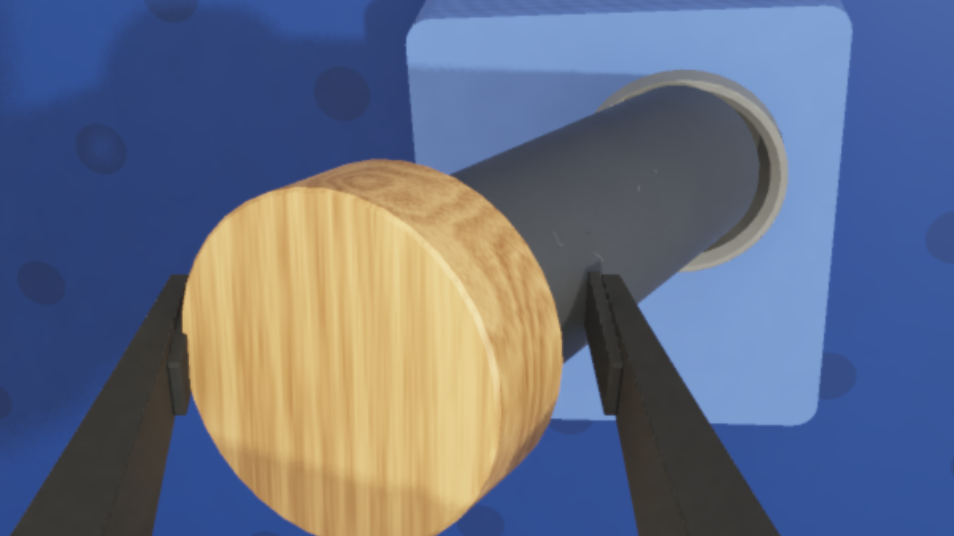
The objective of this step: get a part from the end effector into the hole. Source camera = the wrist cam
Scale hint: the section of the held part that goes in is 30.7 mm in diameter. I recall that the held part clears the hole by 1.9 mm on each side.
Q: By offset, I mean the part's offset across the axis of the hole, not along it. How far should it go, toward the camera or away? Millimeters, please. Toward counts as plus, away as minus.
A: -6 mm

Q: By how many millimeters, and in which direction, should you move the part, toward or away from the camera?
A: 6 mm away from the camera

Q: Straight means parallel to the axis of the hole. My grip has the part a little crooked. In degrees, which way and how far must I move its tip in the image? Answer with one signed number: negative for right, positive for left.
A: 19°

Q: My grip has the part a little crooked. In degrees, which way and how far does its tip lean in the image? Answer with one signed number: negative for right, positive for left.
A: -19°

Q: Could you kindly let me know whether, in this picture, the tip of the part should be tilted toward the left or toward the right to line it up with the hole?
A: The tip should be tilted toward the left.

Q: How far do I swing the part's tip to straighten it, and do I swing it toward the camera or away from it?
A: 13°, toward the camera

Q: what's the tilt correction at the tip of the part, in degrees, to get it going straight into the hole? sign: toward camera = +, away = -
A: +13°
